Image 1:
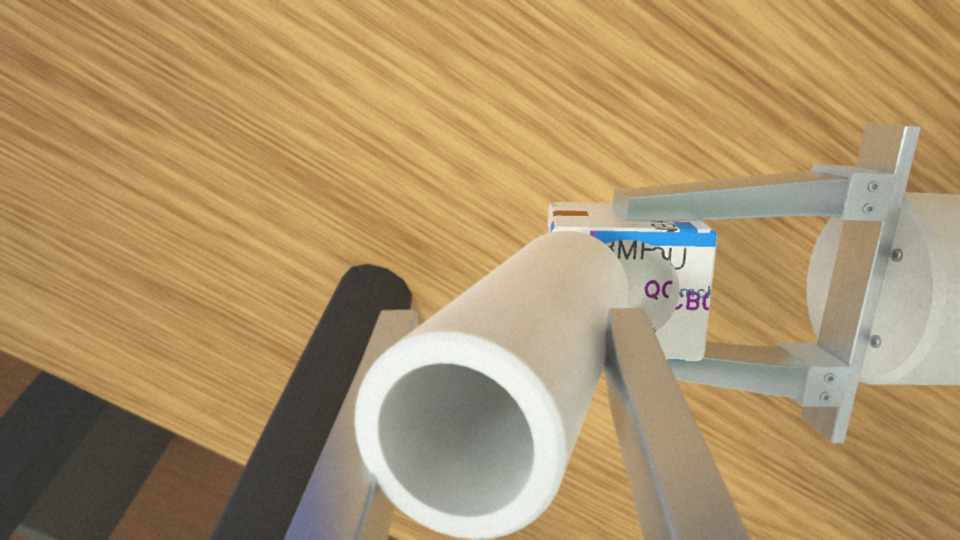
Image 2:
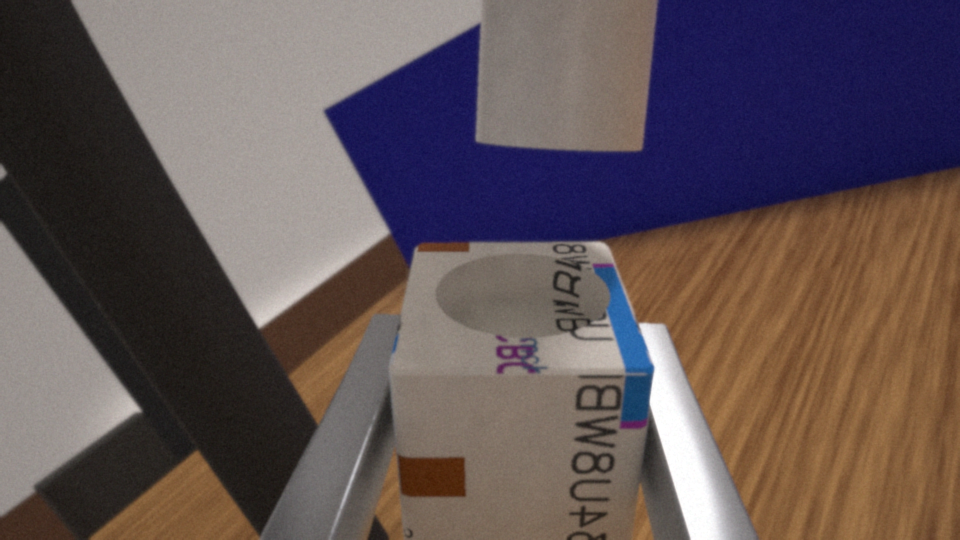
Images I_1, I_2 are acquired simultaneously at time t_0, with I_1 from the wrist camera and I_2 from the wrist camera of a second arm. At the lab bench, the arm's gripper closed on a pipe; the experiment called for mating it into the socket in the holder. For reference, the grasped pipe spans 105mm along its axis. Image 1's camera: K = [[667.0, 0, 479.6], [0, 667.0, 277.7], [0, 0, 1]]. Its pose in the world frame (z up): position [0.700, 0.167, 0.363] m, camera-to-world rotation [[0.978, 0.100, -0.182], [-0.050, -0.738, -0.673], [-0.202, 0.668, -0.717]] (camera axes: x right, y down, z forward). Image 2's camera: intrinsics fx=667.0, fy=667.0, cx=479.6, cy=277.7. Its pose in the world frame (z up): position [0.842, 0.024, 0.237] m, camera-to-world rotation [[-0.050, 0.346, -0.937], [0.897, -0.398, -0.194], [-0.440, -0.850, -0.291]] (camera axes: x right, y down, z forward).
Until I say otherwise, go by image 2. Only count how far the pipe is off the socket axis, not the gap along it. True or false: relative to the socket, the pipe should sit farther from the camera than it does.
False
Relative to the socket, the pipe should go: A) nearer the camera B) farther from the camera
A
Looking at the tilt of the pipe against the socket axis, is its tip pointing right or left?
left
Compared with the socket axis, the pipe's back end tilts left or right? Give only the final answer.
right
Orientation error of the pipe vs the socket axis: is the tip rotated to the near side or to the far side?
near side
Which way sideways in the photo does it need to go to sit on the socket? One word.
left
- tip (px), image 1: (567, 289)
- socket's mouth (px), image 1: (624, 292)
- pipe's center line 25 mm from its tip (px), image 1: (551, 311)
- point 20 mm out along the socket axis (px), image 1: (632, 311)
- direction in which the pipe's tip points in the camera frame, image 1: [0.30, -0.22, 0.93]
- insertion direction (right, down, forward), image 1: [0.08, -0.29, 0.95]
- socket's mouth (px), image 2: (522, 290)
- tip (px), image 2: (558, 144)
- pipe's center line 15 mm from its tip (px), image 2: (563, 75)
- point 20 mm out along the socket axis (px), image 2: (524, 204)
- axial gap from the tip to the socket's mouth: 26 mm
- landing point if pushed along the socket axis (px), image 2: (553, 248)
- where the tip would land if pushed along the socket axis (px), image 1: (563, 266)
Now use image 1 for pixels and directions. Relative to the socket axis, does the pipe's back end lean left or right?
left
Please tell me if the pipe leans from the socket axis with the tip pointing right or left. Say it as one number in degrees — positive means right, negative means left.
11
